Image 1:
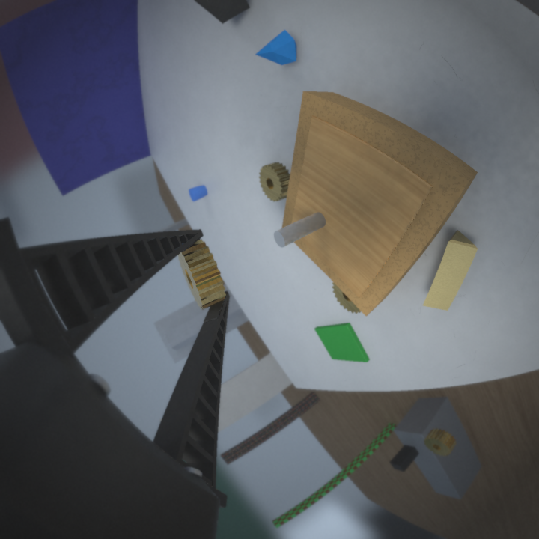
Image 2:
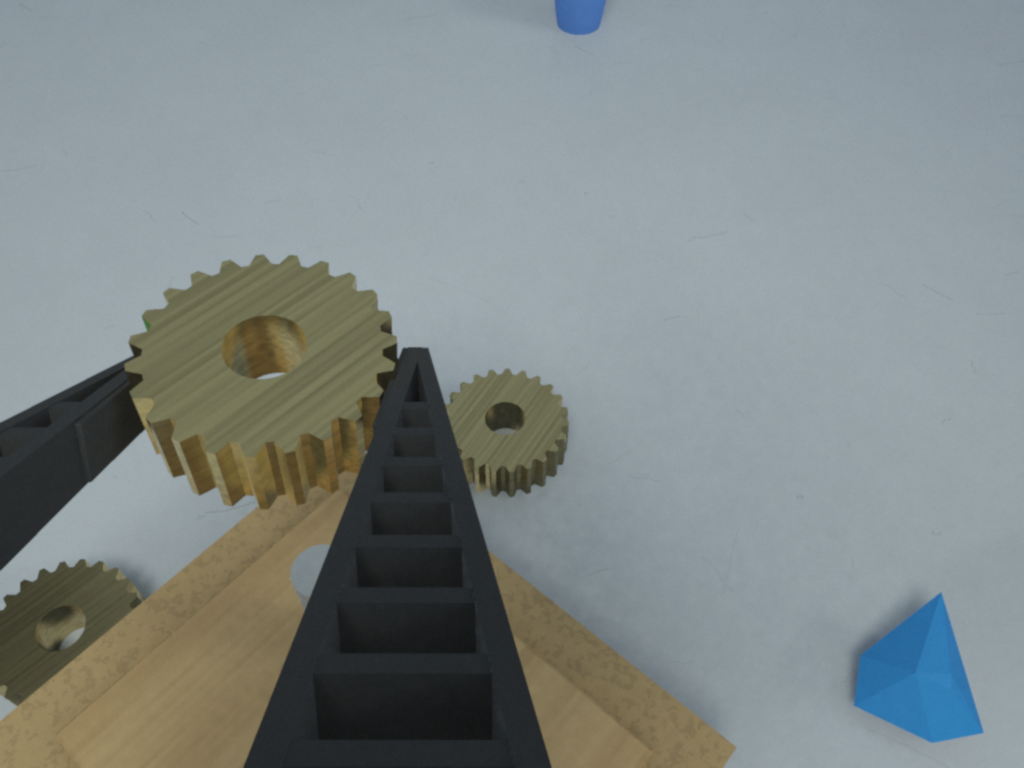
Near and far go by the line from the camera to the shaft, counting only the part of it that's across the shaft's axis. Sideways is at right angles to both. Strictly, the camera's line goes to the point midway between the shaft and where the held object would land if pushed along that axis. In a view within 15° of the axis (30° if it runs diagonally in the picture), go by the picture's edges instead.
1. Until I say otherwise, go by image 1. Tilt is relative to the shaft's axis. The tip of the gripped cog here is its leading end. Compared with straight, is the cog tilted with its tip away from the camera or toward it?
It's tilted with its tip away from the camera.
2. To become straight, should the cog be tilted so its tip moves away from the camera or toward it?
It should be tilted so its tip moves toward the camera.
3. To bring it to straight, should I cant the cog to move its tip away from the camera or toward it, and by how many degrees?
Tip toward the camera, 2°
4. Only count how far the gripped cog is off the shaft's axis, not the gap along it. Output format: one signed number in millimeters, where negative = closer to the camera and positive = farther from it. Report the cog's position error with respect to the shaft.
6.6
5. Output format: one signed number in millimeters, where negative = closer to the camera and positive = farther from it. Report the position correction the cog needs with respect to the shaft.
-6.6
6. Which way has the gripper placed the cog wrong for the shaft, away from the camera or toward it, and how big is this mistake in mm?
Away from the camera, 6.6 mm.
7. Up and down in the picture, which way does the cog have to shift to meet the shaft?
Down
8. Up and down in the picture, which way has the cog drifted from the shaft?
Up
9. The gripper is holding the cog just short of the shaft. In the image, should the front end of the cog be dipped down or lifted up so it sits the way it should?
up
